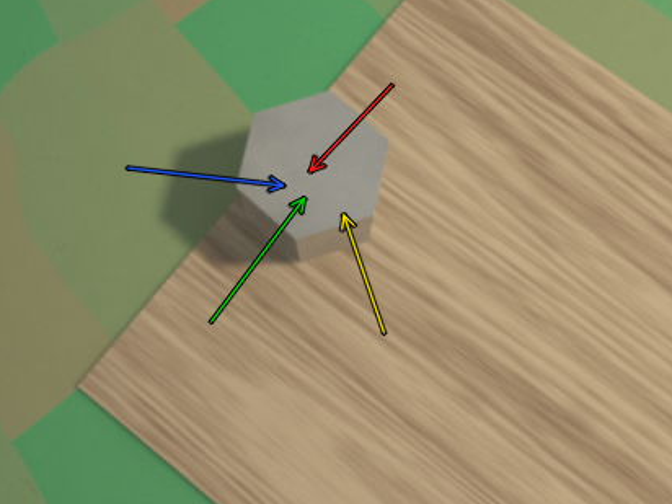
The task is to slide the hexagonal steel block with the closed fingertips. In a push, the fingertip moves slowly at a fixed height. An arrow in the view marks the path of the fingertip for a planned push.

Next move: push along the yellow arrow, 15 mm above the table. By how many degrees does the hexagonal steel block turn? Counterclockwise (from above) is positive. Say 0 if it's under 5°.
11
